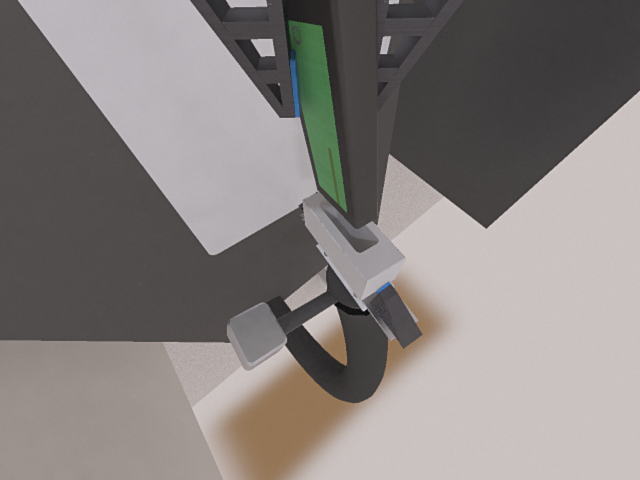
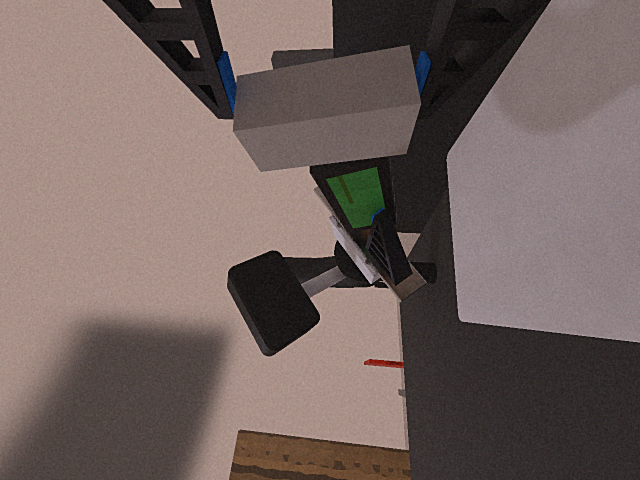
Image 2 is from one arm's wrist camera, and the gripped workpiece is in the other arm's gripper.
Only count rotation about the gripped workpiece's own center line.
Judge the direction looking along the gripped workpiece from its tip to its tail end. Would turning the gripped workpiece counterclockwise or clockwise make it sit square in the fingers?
counterclockwise
